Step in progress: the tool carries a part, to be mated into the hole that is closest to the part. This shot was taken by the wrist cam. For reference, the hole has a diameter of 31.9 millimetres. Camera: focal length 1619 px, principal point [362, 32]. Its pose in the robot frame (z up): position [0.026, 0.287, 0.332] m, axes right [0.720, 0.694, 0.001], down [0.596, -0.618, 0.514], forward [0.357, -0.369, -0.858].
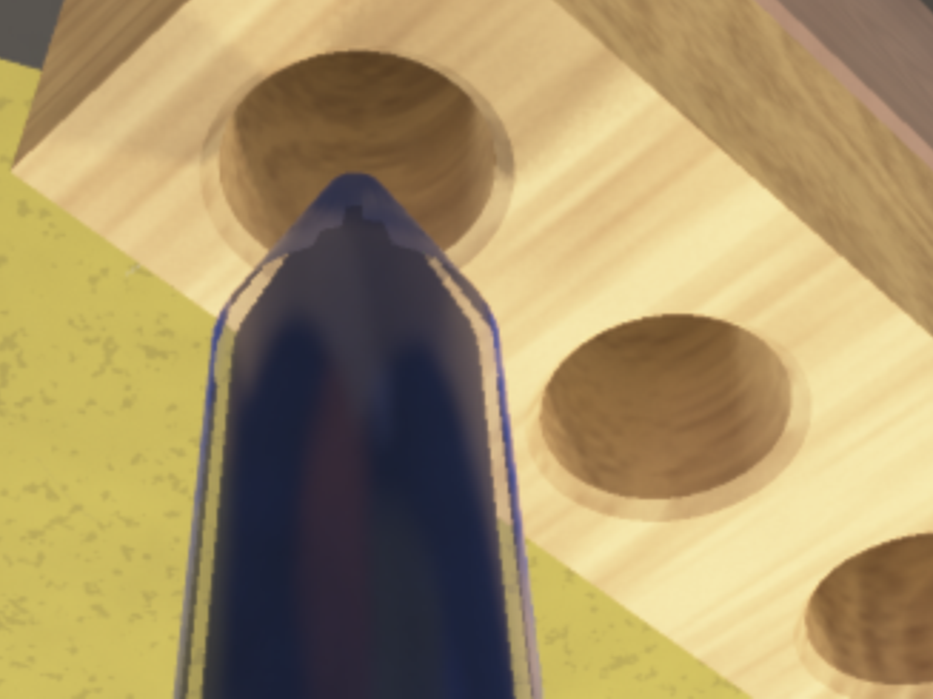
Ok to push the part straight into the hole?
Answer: Yes. It's lined up and straight, so push it straight in.
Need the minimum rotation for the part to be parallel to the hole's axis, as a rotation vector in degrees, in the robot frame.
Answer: [0, 0, 0]
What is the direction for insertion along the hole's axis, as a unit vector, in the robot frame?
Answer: [0.00, 0.00, -1.00]
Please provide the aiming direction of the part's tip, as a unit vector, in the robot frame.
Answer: [0.00, 0.00, -1.00]
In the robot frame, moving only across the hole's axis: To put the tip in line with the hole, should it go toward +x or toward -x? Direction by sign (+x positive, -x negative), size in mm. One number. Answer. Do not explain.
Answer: 0.2
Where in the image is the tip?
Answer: [355, 198]
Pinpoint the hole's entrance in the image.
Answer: [357, 178]
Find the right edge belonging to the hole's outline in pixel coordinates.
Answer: [497, 179]
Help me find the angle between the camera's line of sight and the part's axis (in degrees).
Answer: 37 deg
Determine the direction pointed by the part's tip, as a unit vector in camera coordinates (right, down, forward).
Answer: [-0.01, -0.51, 0.86]
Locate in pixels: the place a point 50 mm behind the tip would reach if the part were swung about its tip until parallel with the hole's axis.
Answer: [353, 550]
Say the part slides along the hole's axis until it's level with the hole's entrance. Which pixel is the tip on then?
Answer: [355, 178]
